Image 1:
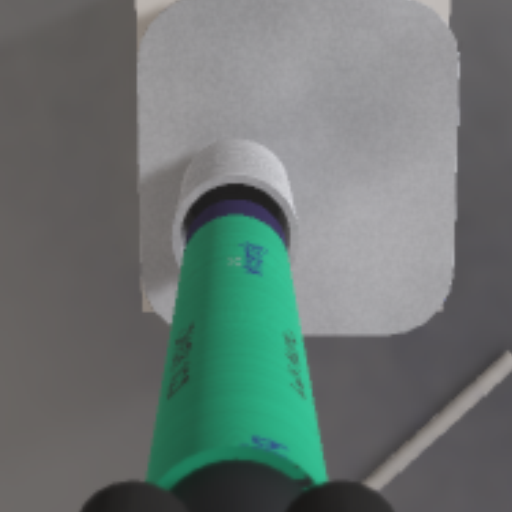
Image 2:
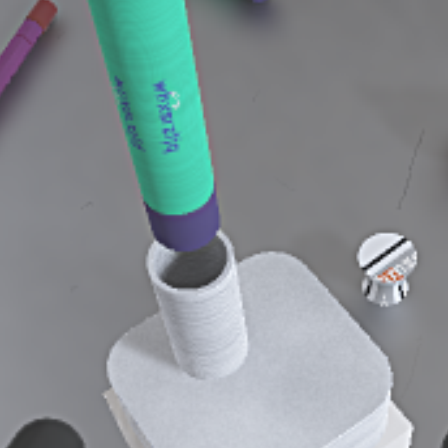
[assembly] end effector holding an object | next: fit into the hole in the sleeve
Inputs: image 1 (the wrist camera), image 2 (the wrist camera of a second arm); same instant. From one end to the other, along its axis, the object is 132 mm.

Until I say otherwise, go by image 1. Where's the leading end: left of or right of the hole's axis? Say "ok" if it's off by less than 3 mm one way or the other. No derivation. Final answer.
ok

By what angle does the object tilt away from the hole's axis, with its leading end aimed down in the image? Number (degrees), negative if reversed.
0.3

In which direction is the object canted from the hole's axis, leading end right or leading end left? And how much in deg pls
0.1 deg left

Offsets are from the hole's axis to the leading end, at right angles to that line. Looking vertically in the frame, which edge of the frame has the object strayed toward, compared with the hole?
The top edge

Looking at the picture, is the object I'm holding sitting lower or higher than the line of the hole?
higher
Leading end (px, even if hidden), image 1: (235, 247)
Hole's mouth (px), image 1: (235, 237)
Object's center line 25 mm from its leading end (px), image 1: (235, 288)
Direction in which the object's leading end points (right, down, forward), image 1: [-0.01, -0.22, 0.98]
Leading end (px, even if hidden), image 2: (186, 225)
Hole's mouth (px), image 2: (190, 257)
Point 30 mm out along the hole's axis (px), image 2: (169, 167)
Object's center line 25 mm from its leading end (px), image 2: (168, 144)
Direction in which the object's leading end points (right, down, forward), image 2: [0.05, 0.53, 0.85]
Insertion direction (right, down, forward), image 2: [0.06, 0.53, 0.85]
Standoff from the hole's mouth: 11 mm
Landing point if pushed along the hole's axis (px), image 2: (193, 256)
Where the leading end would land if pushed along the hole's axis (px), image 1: (235, 232)

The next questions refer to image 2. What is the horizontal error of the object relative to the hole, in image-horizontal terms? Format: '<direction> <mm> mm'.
right 1 mm

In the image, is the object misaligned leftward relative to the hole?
No
